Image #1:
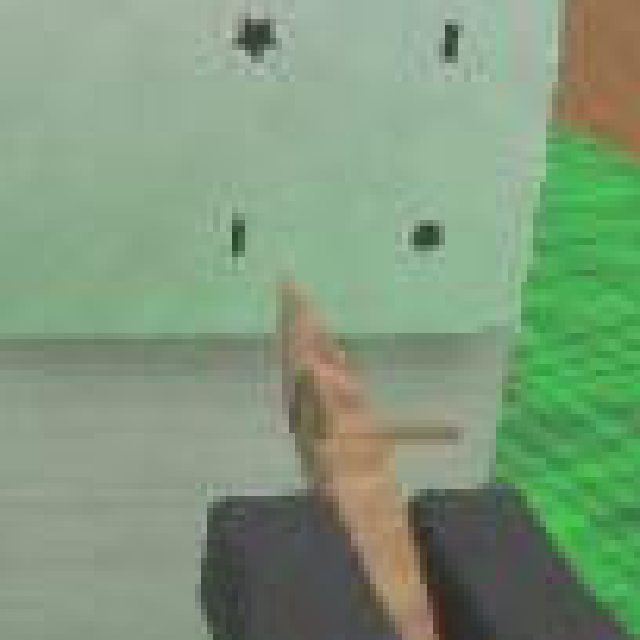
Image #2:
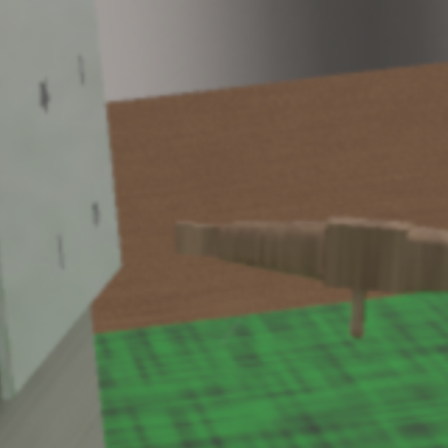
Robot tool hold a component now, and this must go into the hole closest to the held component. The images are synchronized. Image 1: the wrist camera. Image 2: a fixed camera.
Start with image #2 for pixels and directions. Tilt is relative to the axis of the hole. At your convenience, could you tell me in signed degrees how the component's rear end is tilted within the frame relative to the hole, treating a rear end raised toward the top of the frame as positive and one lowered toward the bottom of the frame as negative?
-7°
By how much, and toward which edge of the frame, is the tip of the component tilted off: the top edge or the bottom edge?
7° toward the top edge
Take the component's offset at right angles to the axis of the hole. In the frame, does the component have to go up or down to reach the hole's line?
It has to go down in the frame.
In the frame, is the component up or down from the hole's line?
It's up from the line in the frame.
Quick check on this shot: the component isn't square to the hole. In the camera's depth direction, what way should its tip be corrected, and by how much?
Toward the camera, 2°
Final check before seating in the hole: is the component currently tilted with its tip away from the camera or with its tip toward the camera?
It is tilted with its tip 2° away from the camera.
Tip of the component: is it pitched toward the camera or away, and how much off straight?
Away, 2°
